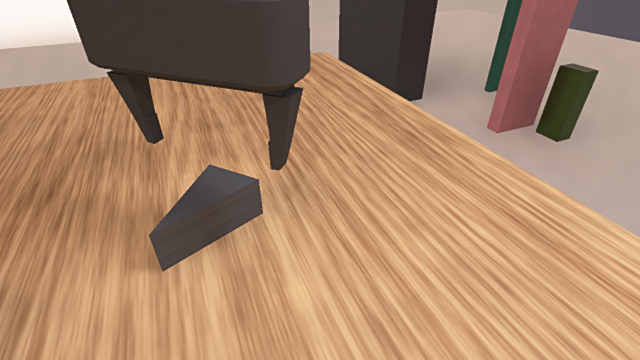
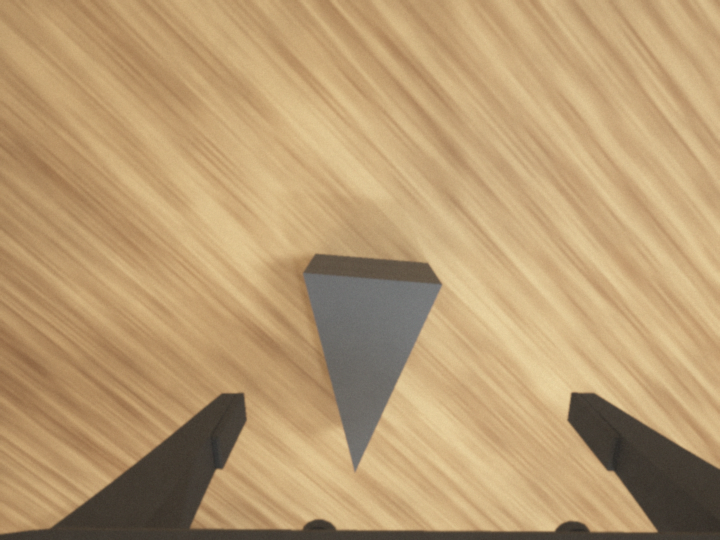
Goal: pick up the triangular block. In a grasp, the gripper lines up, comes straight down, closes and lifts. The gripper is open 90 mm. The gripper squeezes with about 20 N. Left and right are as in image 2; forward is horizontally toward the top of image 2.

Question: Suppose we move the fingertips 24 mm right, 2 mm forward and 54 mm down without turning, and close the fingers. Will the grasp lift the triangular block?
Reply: No.

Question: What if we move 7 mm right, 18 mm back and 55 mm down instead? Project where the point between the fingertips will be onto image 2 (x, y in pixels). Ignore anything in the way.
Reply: (407, 367)

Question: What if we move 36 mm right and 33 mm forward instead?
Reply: (547, 293)

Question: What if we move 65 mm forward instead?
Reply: (413, 165)

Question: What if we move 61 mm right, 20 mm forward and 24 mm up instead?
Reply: (719, 391)

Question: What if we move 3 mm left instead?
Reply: (394, 405)

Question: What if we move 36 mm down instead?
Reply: (396, 348)
